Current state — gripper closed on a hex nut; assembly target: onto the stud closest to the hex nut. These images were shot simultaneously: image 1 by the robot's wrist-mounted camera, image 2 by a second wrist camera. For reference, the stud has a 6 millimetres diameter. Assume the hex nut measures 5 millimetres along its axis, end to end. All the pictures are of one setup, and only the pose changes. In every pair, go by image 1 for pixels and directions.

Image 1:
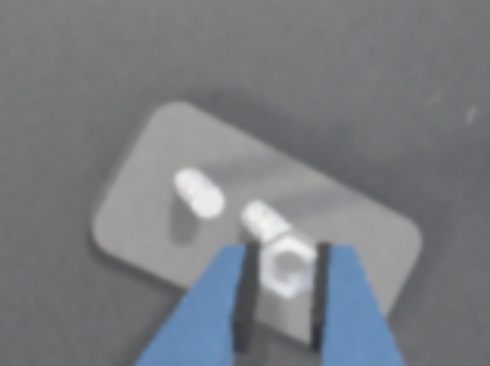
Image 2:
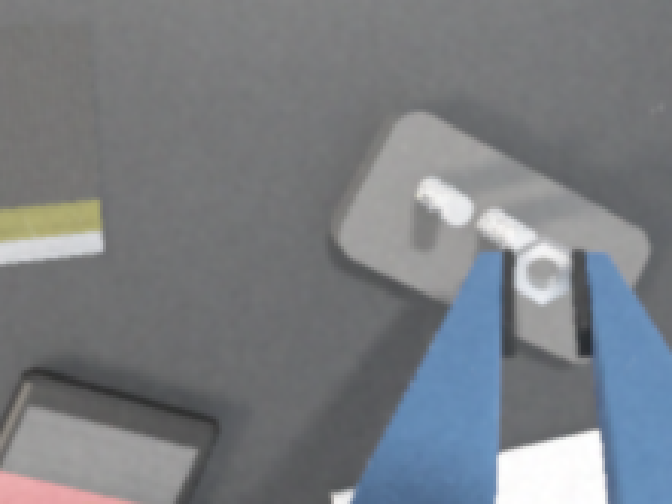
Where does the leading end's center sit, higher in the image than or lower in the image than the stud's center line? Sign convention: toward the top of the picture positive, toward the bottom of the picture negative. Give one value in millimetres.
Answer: -1

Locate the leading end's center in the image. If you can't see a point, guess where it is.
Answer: x=291, y=256

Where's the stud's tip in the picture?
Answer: x=280, y=237

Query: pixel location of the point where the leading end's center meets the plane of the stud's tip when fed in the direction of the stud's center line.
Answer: x=273, y=241

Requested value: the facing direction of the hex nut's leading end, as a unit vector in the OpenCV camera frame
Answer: [0.00, -0.16, 0.99]

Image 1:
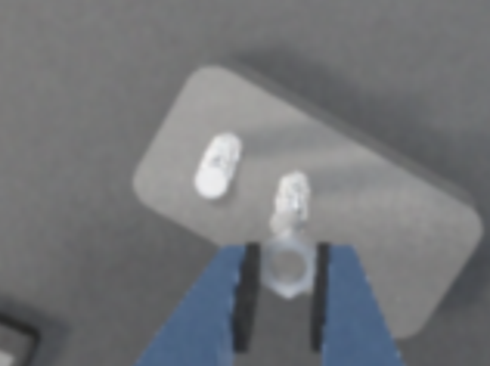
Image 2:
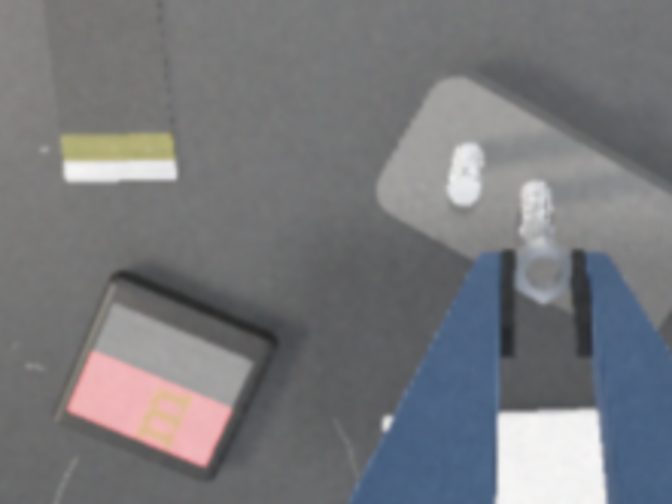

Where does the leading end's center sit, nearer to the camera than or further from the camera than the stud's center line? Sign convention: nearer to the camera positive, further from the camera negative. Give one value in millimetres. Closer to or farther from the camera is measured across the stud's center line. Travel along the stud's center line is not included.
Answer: -4

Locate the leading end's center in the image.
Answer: x=290, y=257

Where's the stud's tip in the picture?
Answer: x=287, y=224

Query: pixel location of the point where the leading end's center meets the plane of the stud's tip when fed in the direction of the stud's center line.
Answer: x=292, y=248

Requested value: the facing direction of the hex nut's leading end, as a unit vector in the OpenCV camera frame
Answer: [0.00, -0.11, 0.99]

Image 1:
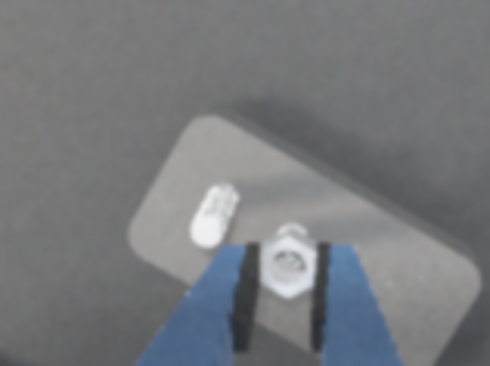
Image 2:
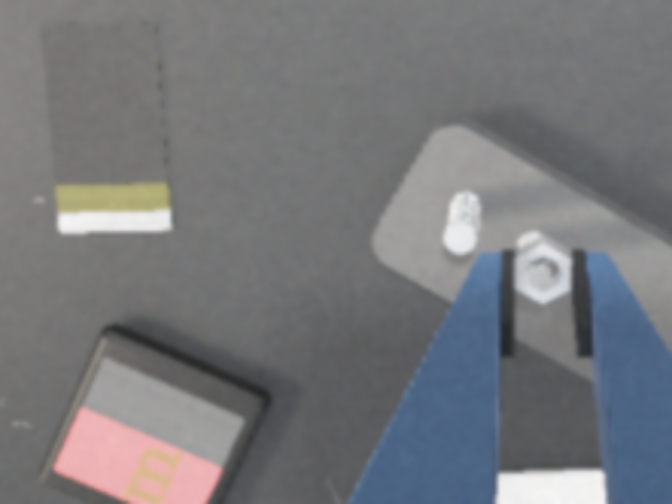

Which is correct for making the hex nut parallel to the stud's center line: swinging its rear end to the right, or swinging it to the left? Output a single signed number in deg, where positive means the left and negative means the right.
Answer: -2

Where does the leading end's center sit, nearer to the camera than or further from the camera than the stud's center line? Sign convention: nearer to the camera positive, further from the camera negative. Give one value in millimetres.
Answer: 4

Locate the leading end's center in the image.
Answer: x=291, y=256

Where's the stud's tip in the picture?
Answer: x=283, y=274

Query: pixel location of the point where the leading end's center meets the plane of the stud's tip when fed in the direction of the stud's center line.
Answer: x=291, y=256

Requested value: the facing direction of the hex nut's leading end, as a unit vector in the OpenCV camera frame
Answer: [0.03, -0.16, 0.99]

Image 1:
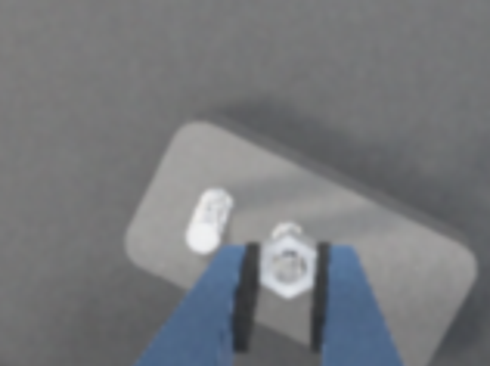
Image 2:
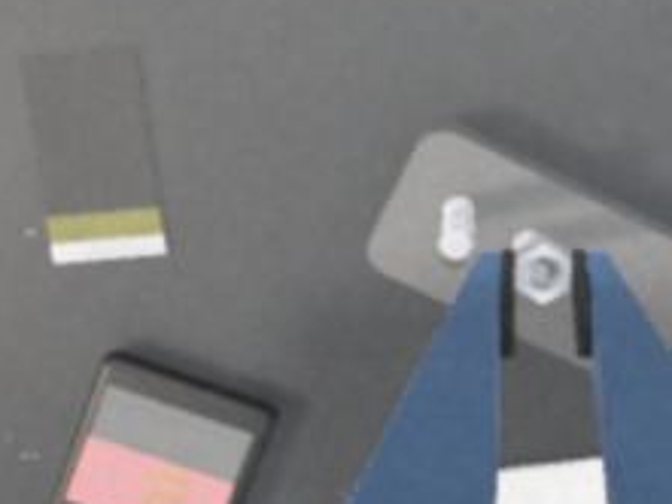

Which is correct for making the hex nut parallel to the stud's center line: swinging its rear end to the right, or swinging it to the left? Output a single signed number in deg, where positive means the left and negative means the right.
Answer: -2

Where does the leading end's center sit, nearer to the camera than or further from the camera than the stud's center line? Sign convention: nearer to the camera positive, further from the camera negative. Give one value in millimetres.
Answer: 4

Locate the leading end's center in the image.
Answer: x=291, y=256

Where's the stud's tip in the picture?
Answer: x=281, y=274

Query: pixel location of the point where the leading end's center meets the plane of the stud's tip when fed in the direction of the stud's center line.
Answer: x=291, y=253

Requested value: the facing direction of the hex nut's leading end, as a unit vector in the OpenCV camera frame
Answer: [0.00, -0.16, 0.99]

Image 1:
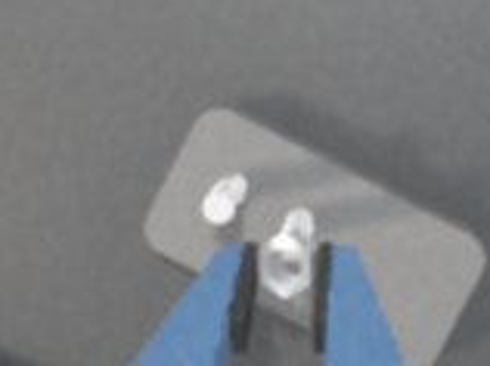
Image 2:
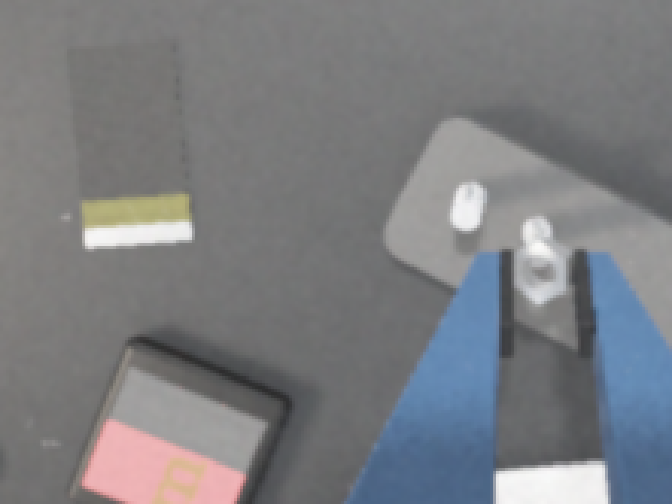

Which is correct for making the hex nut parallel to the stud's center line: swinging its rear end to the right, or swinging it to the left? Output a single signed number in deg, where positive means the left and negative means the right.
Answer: -19

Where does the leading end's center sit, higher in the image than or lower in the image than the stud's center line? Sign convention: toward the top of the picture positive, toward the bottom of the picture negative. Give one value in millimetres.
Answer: 0

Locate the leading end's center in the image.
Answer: x=295, y=258

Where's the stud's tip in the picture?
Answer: x=292, y=246

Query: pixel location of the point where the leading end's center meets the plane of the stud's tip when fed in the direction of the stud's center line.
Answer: x=300, y=245

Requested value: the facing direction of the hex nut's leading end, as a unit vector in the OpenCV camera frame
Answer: [0.33, -0.08, 0.94]
